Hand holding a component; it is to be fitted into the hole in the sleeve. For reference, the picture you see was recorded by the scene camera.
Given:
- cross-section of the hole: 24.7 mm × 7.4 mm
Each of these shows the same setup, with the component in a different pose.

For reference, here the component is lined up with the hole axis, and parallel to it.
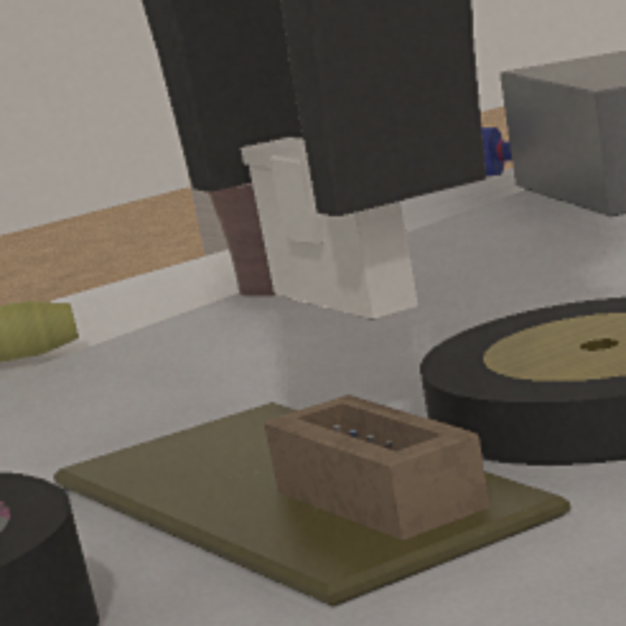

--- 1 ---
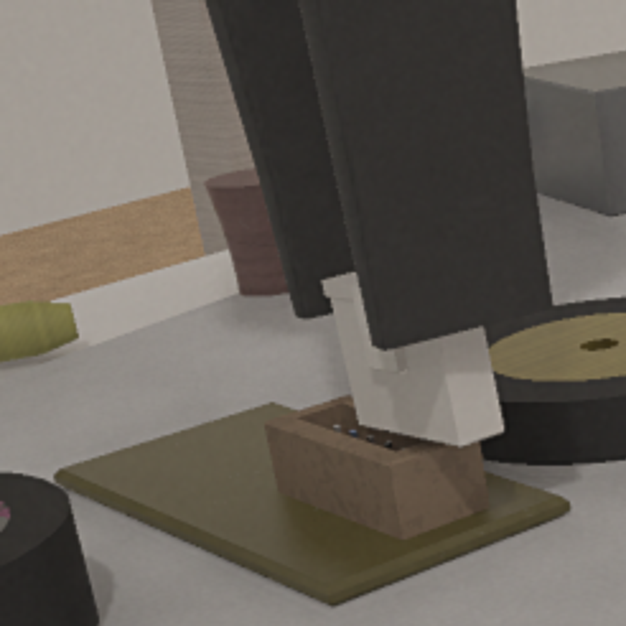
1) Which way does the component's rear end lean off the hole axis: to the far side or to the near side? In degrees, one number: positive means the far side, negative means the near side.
4

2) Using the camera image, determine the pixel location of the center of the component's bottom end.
[430, 429]

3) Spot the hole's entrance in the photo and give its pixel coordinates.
[368, 426]

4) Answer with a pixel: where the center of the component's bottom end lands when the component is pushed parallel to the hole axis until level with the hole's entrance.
[432, 442]

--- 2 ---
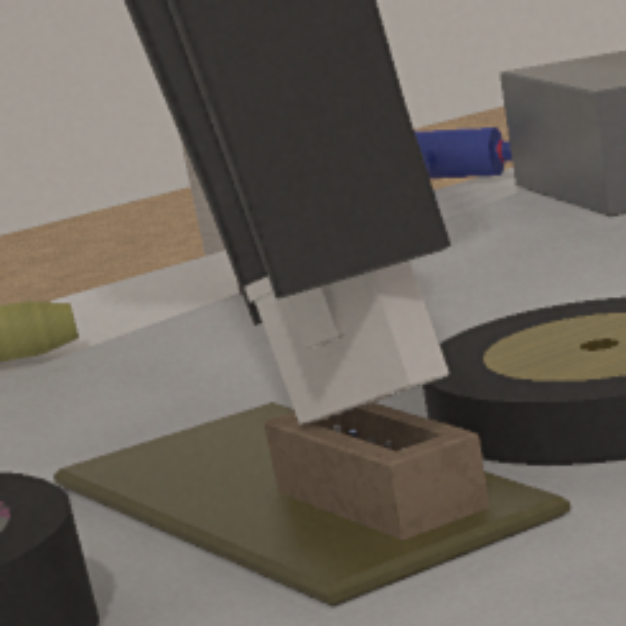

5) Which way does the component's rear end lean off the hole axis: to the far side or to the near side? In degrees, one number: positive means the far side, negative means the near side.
18

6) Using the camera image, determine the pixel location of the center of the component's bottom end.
[373, 401]

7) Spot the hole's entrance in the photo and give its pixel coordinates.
[368, 426]

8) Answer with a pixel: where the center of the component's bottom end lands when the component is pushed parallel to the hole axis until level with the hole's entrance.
[379, 432]

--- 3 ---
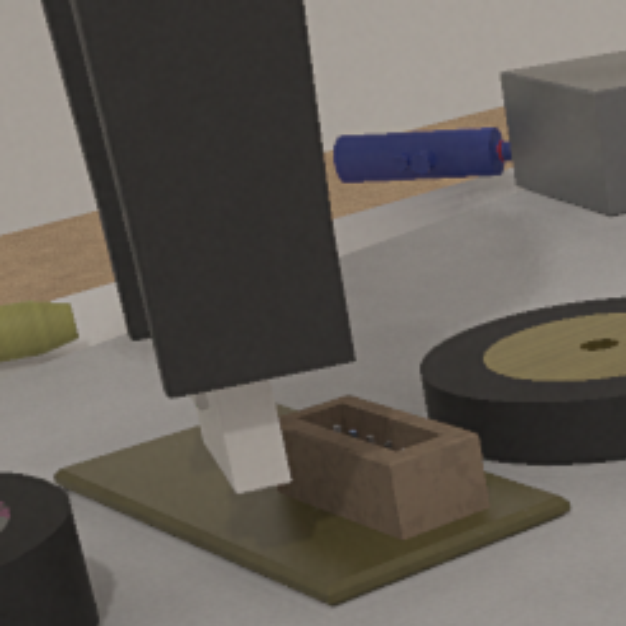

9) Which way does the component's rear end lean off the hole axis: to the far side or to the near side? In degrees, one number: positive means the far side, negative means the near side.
0

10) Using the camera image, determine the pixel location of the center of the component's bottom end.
[246, 462]

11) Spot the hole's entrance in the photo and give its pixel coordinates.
[368, 426]

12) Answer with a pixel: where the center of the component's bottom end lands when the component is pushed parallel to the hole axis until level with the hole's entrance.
[247, 466]

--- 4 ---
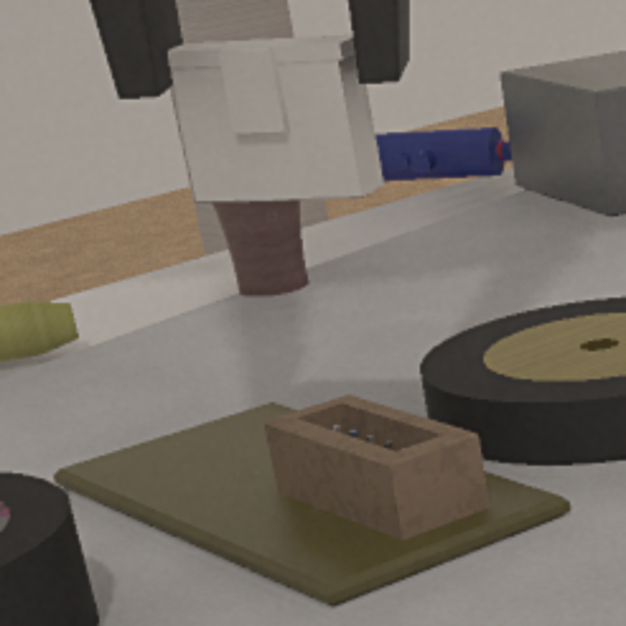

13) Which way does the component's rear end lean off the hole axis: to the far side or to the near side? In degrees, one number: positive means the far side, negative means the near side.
0

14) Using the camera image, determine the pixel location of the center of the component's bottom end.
[290, 195]

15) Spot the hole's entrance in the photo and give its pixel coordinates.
[368, 426]

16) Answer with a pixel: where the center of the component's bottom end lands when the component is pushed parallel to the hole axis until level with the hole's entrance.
[331, 406]

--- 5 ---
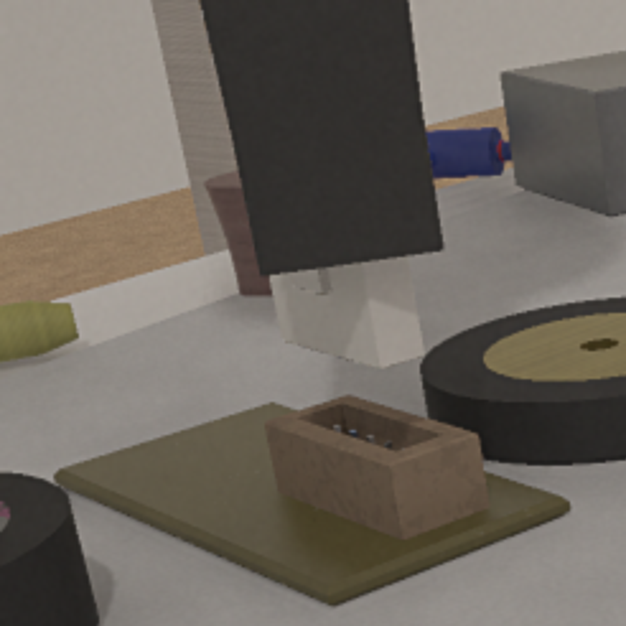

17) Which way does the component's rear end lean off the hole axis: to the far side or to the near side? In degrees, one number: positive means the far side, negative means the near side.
0

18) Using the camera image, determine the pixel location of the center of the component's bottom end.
[352, 349]

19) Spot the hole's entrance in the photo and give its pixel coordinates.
[368, 426]

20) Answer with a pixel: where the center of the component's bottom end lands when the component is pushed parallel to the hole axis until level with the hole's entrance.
[366, 426]

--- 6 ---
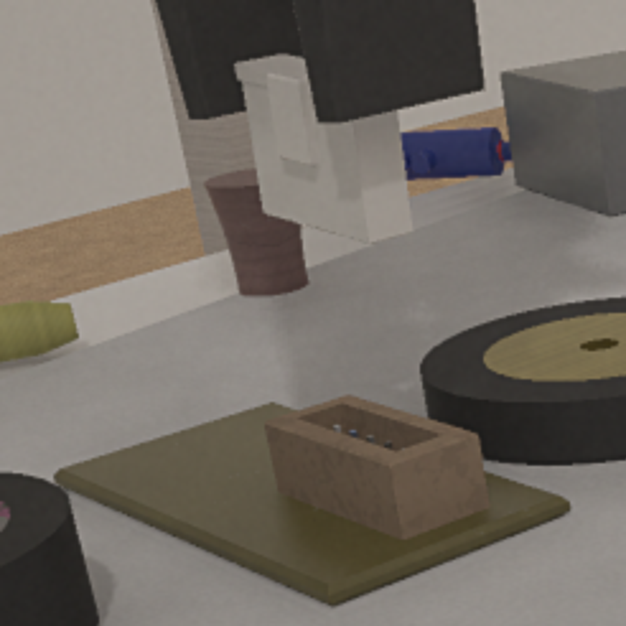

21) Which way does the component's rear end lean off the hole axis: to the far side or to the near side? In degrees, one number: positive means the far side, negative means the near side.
-3

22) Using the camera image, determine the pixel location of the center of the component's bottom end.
[336, 223]

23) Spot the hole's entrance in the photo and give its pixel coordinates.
[368, 426]

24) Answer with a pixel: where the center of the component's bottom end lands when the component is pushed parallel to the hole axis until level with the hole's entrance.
[372, 417]

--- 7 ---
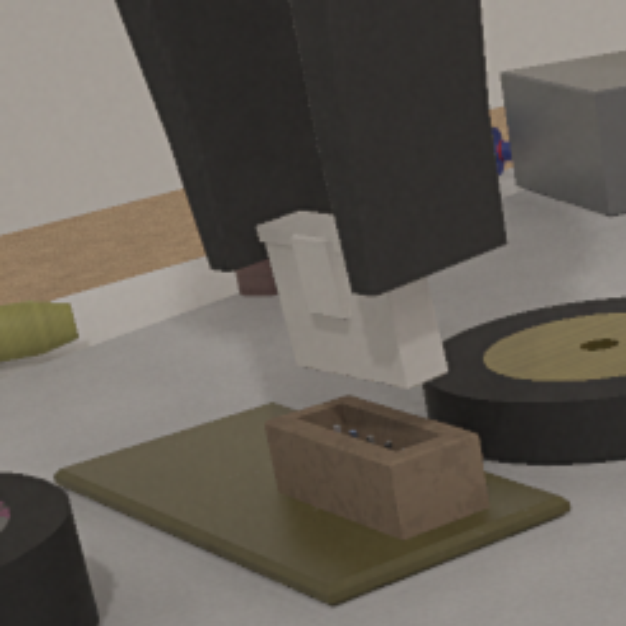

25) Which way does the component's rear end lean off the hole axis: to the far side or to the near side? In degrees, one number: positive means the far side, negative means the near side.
-2

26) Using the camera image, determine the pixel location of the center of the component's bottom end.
[371, 369]

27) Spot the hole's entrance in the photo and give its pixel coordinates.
[368, 426]

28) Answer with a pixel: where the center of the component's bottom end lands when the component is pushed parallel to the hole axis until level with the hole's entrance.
[380, 421]
